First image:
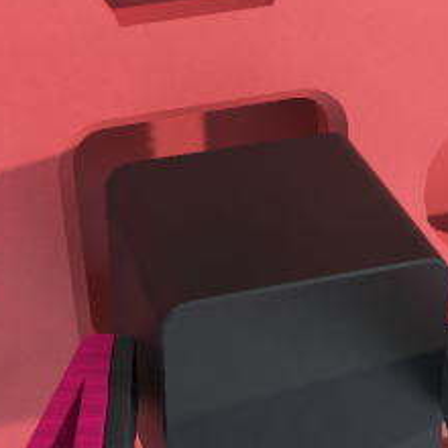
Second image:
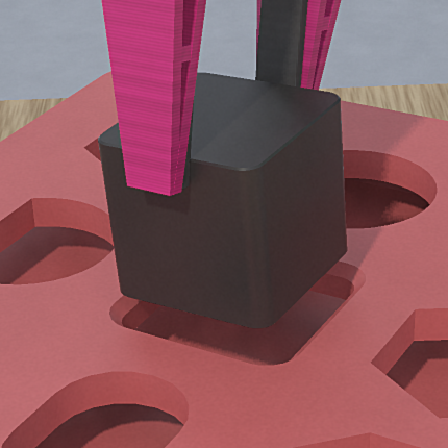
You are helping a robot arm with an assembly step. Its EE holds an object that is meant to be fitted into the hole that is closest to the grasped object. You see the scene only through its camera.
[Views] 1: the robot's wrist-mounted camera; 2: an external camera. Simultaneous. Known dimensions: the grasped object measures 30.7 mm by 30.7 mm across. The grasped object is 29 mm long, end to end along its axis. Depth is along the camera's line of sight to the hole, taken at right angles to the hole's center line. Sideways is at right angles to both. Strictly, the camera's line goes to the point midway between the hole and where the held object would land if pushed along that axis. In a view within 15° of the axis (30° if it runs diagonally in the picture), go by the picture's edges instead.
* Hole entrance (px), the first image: (213, 236)
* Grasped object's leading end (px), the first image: (233, 256)
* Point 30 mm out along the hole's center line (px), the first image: (281, 373)
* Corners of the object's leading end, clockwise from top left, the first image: (102, 164), (353, 127), (347, 335), (116, 381)
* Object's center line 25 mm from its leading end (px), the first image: (297, 382)
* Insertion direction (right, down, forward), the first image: [-0.27, -0.34, 0.90]
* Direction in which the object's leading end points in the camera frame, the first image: [-0.30, -0.38, 0.88]
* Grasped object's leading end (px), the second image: (234, 270)
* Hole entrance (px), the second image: (239, 294)
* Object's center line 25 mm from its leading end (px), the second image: (222, 139)
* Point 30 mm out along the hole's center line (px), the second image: (234, 139)
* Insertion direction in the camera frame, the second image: [0.04, 0.82, 0.56]
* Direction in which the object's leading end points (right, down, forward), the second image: [0.09, 0.82, 0.56]
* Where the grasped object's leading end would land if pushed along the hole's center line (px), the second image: (235, 297)
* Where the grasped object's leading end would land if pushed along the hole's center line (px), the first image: (222, 234)

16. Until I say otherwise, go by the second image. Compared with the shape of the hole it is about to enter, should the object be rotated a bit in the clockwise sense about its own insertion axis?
No

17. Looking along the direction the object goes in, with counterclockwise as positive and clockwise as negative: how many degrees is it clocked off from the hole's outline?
-2°

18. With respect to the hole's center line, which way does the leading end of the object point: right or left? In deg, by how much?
Right, 3°

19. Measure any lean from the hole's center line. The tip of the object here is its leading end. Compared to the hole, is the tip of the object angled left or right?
Right.

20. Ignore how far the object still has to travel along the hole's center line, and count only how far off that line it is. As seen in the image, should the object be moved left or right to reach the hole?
Right

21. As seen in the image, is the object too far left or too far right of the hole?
Too far left

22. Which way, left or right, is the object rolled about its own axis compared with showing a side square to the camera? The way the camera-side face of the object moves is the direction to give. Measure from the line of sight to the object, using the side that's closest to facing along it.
Left

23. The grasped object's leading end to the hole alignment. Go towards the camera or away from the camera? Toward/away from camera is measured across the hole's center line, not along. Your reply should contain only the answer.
Away
